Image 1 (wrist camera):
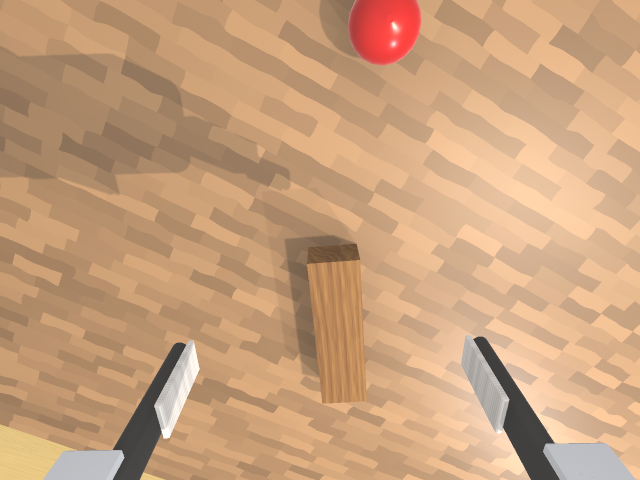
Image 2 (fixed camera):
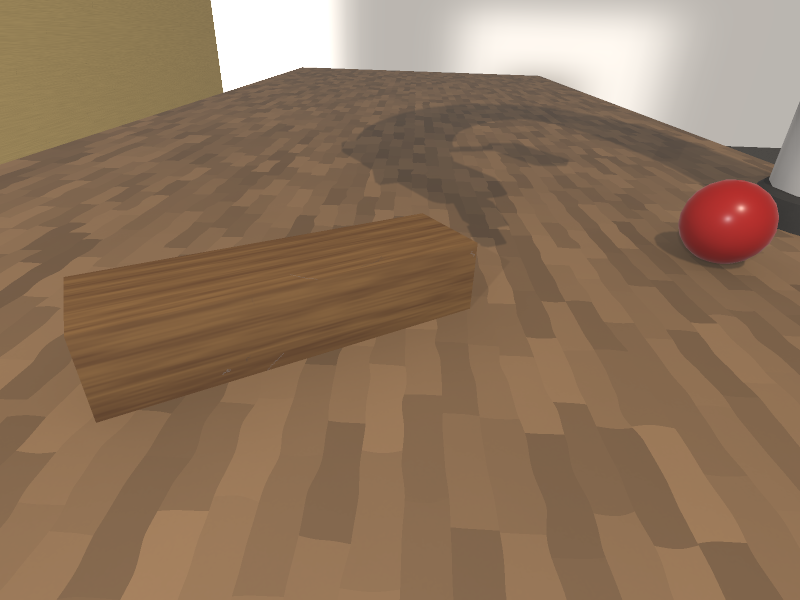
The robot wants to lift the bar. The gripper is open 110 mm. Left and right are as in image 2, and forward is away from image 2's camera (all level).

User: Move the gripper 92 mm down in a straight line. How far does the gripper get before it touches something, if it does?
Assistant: All the way
